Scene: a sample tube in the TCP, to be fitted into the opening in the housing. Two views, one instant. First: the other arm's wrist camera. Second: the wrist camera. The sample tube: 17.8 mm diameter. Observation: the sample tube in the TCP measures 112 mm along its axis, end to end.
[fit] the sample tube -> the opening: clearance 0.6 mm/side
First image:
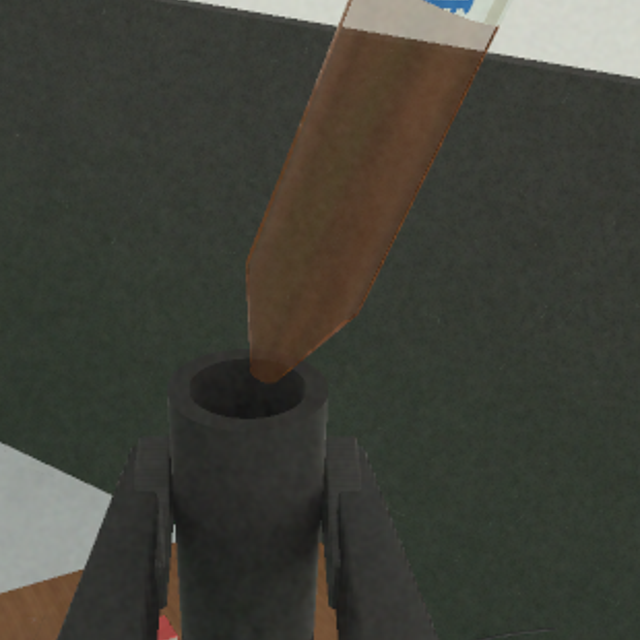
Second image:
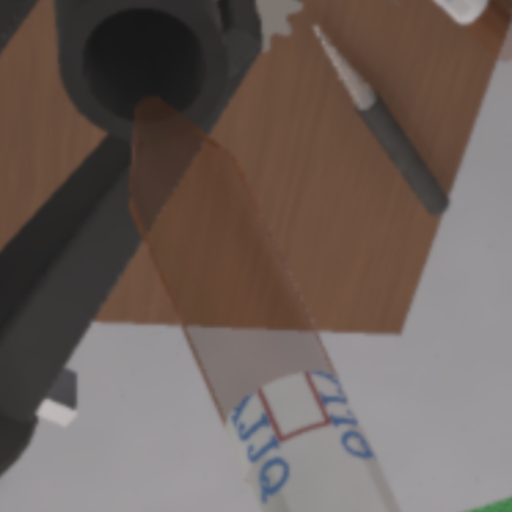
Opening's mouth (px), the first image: [247, 387]
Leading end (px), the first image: [264, 374]
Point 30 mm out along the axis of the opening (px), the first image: [247, 200]
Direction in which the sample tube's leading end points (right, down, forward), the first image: [-0.34, 0.72, 0.60]
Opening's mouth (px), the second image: [144, 67]
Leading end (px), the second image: [149, 107]
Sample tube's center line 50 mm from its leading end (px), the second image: [268, 373]
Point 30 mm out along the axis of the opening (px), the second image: [162, 188]
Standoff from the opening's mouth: 4.1 mm
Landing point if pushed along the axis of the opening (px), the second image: [147, 92]
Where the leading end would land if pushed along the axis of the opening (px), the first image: [264, 397]

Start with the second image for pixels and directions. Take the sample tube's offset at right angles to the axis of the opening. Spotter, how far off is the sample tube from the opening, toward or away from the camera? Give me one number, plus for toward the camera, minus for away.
-4.1 mm

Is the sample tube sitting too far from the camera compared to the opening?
Yes

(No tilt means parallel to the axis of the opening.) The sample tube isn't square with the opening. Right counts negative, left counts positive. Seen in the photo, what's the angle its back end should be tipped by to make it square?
13°

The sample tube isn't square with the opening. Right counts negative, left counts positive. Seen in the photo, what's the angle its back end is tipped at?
-13°

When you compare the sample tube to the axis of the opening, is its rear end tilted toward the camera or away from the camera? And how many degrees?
Away, 15°

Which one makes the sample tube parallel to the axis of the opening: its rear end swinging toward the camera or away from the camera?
Toward
